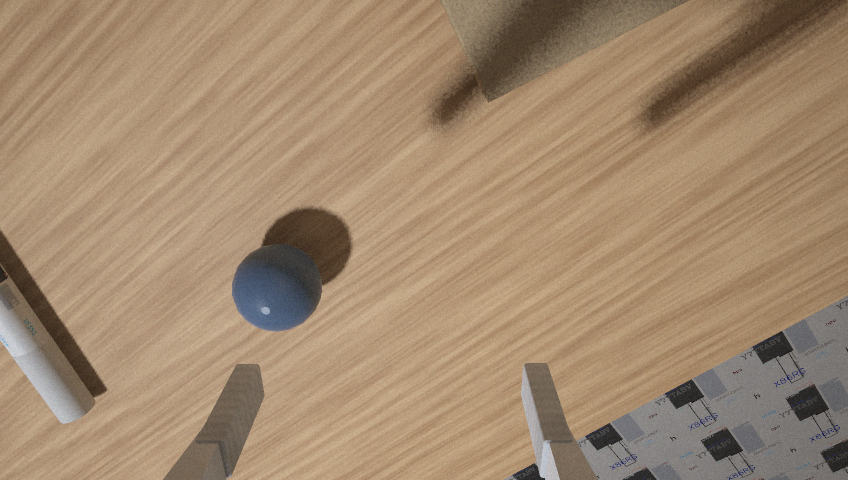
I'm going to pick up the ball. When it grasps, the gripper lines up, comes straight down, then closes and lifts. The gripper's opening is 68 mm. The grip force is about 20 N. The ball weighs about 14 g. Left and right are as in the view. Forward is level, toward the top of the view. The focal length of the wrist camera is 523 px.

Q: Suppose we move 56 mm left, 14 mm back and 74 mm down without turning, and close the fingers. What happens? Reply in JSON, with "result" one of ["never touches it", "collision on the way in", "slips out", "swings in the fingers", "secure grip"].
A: {"result": "secure grip"}

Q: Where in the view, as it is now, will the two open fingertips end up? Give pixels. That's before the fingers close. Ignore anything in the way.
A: (183, 286) and (351, 286)
